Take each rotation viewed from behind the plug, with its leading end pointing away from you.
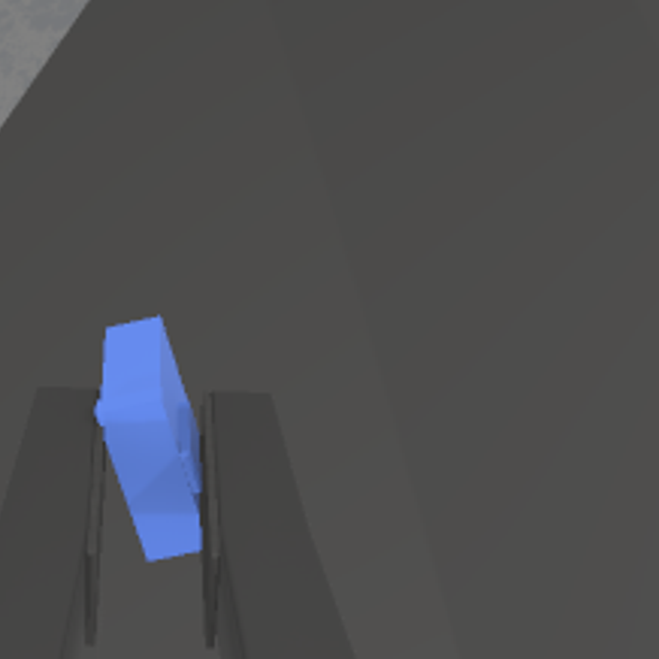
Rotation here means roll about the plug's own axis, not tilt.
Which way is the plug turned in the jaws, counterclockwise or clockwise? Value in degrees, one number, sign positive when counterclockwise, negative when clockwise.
17
